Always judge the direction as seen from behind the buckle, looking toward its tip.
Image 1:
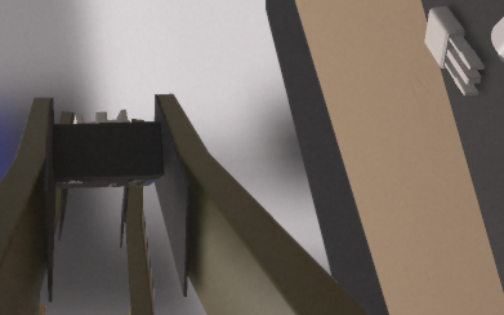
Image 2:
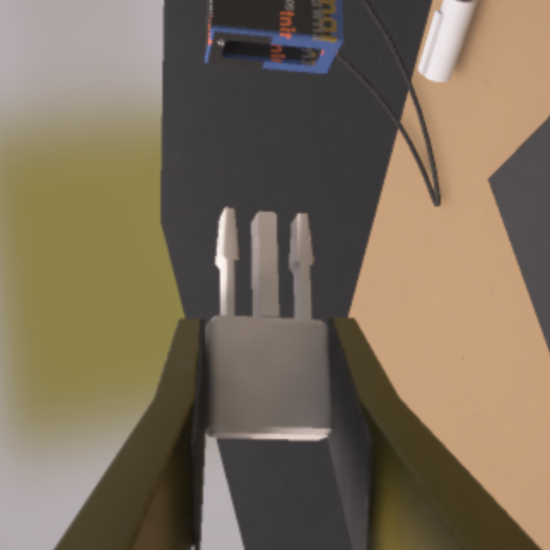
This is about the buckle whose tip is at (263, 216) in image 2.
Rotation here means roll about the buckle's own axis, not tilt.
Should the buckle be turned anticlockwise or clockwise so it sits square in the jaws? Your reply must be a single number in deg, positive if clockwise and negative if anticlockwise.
-11
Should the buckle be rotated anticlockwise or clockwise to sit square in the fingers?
Anticlockwise
